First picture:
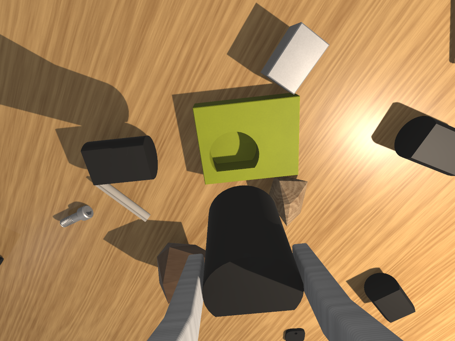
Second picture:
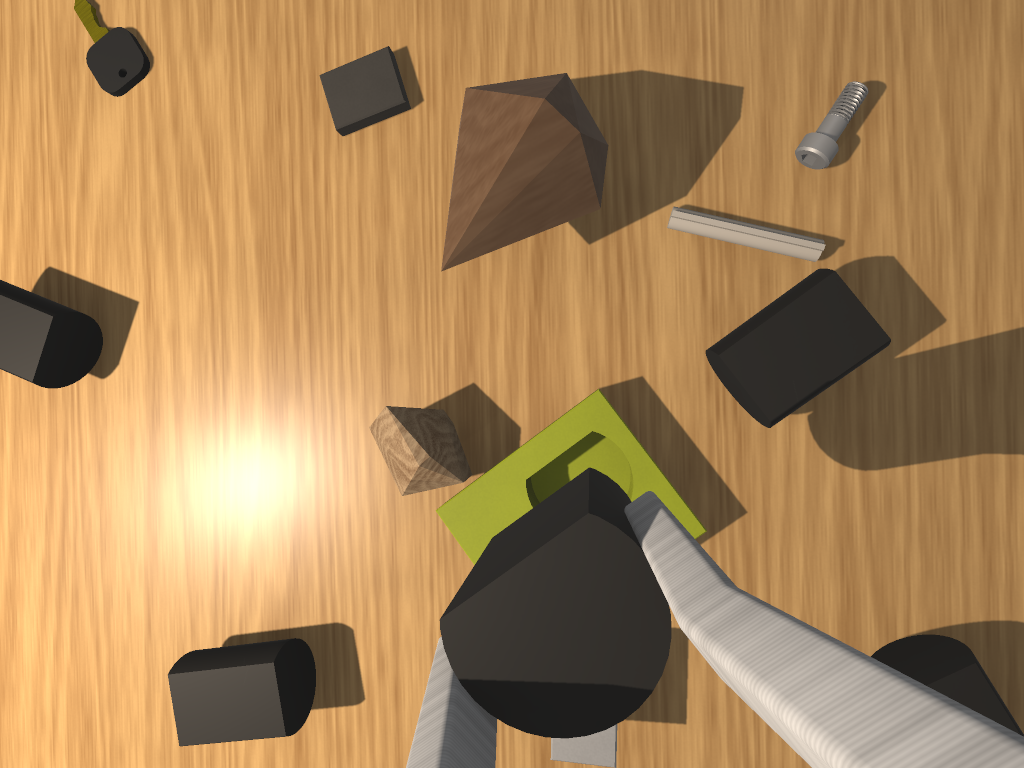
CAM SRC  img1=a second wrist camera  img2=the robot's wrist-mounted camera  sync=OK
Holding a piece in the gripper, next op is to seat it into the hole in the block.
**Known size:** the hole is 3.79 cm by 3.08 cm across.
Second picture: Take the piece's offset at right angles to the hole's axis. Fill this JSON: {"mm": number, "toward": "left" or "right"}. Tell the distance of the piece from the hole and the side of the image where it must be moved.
{"mm": 0.9, "toward": "right"}
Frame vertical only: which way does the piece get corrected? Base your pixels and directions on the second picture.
Toward the bottom
